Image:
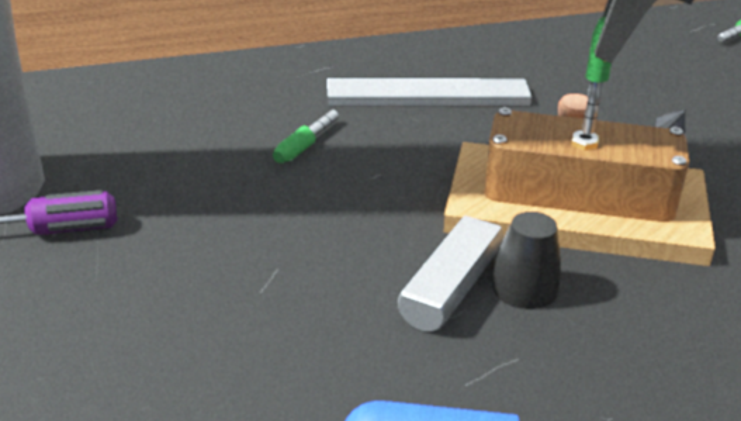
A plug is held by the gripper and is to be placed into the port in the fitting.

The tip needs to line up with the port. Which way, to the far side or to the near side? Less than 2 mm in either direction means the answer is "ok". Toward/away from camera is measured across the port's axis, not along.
ok
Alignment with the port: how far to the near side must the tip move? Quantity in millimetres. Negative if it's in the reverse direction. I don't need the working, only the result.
1
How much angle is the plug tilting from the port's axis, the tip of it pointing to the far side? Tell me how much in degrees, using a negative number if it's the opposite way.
-2
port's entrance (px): (585, 136)
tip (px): (587, 132)
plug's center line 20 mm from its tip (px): (594, 96)
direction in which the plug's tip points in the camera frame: [-0.05, 0.81, 0.59]
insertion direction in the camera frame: [-0.05, 0.79, 0.61]
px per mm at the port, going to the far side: 1.0
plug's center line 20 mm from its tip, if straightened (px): (594, 97)
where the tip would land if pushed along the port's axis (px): (587, 136)
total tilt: 2 degrees
